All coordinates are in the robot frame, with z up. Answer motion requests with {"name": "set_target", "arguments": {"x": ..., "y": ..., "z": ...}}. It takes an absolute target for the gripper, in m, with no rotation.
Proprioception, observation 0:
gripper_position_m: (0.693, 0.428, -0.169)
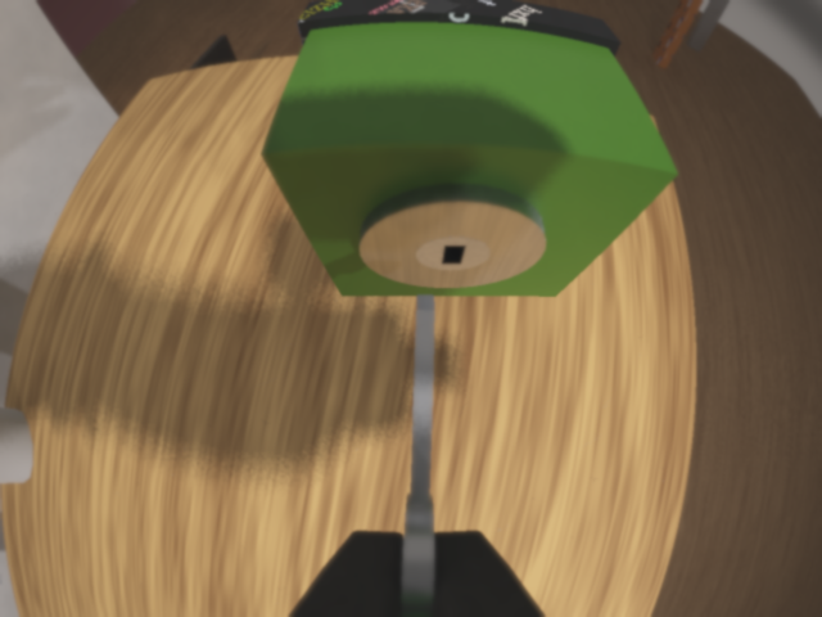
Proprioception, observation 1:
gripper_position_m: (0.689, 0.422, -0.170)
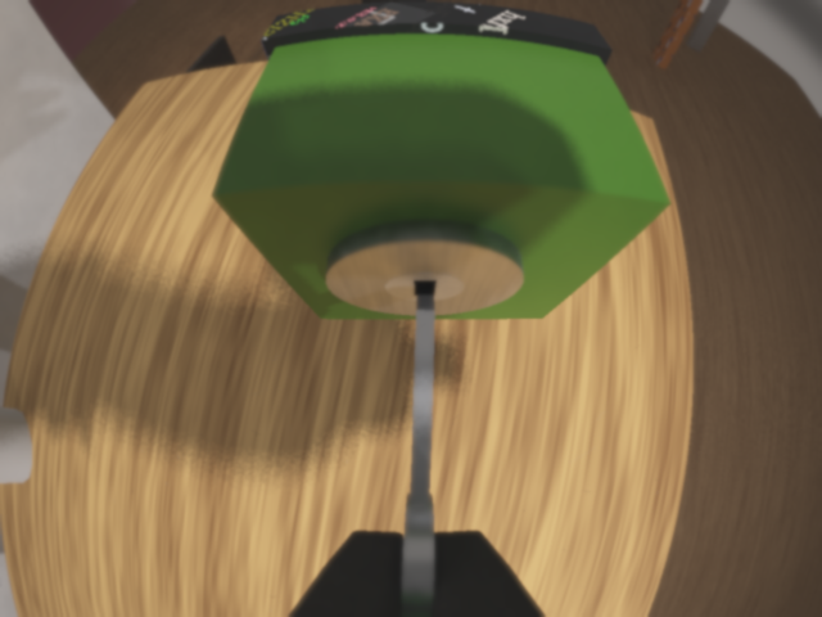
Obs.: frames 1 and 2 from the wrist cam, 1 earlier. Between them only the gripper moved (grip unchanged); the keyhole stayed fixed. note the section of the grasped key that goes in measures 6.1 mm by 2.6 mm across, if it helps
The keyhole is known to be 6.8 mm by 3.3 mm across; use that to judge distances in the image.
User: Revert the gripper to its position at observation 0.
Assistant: {"name": "set_target", "arguments": {"x": 0.693, "y": 0.428, "z": -0.169}}
